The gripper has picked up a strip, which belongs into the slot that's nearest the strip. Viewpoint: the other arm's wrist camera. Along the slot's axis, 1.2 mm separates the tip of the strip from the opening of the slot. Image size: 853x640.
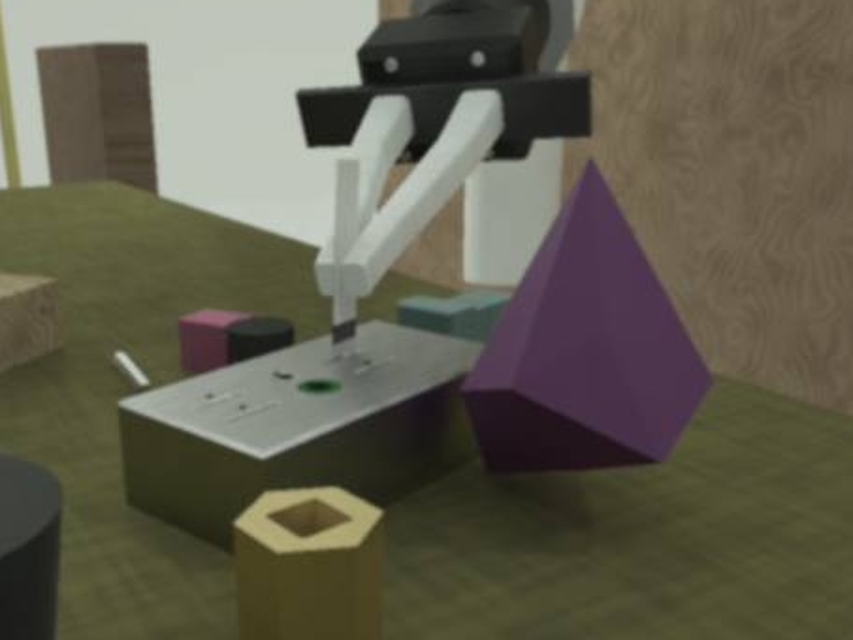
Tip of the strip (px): (344, 353)
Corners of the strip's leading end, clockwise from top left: (332, 358), (353, 348), (355, 348), (334, 358)
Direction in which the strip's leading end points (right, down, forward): [-0.02, 0.97, 0.23]
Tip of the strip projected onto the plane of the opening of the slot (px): (344, 356)
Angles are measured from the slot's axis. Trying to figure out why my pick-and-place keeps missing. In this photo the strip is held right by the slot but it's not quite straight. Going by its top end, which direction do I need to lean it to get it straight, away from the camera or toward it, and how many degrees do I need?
Toward the camera, 6.5°
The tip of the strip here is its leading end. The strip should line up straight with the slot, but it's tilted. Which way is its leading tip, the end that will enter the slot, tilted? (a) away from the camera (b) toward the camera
b
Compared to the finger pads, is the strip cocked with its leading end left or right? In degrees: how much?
2.4° left
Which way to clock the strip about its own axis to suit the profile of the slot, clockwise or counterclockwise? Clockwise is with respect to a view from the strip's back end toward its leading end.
Clockwise
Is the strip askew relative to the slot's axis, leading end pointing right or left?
Left
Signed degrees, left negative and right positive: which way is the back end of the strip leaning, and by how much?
+1.7°
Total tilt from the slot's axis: 6.7°
